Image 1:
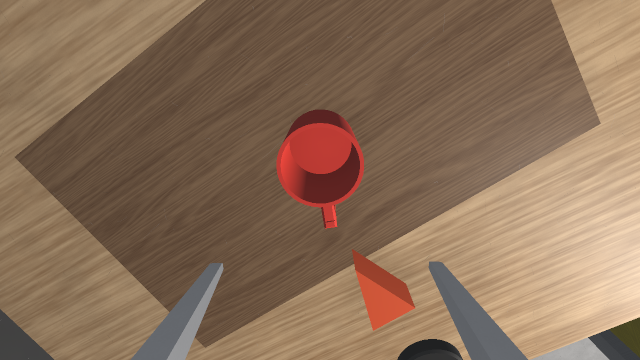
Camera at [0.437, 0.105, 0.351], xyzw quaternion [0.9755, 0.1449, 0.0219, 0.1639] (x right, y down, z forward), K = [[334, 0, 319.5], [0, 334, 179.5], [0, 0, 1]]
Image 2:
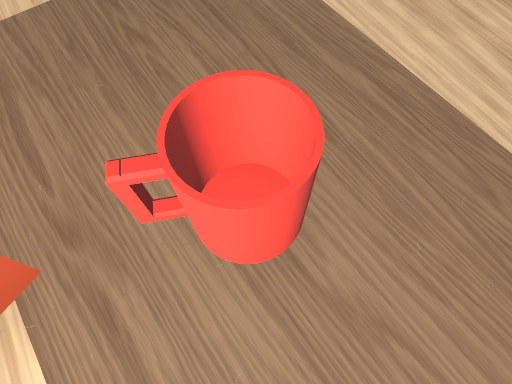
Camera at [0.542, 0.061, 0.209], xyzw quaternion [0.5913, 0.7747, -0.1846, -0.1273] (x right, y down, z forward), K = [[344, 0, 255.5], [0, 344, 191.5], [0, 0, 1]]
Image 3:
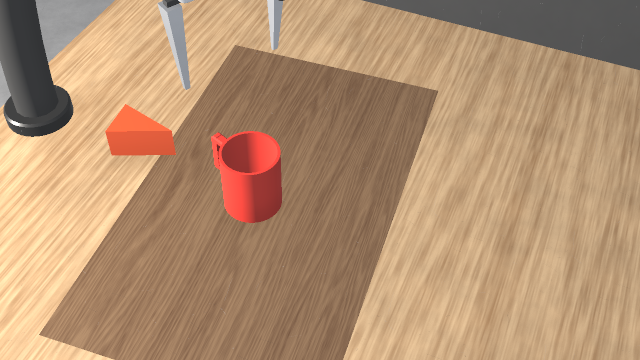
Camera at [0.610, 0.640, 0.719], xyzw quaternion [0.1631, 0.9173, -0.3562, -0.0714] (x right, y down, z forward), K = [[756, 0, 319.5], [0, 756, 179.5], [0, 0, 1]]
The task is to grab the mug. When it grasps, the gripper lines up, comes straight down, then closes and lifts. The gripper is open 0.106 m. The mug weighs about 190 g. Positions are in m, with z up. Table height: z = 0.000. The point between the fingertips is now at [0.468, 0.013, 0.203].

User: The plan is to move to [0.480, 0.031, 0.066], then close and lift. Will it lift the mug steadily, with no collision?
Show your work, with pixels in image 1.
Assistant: Open fingertips: [283, 164] and [402, 163]
Their height above the table: 0.066 m
Way in: a finger hits the mug at [277, 173].
Answer: No.

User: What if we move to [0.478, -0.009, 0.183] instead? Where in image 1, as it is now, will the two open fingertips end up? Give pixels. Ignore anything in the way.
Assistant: [242, 280] and [420, 279]

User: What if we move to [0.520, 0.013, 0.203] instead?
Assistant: [320, 290] and [521, 289]
